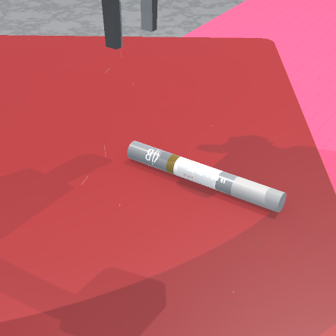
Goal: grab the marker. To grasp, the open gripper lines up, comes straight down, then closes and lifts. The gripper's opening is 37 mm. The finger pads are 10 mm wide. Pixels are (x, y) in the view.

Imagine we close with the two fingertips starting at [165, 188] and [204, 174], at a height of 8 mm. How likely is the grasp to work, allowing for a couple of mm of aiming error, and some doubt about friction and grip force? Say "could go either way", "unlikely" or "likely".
unlikely
